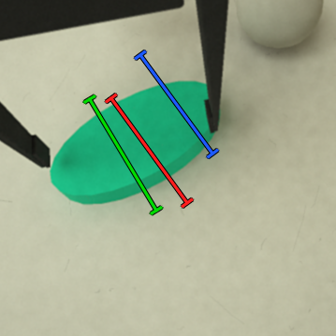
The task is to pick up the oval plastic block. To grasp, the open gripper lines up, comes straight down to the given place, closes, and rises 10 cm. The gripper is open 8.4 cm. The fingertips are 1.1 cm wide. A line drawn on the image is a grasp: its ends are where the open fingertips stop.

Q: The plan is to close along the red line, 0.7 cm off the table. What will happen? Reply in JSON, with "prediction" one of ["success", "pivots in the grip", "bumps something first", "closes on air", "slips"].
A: {"prediction": "success"}
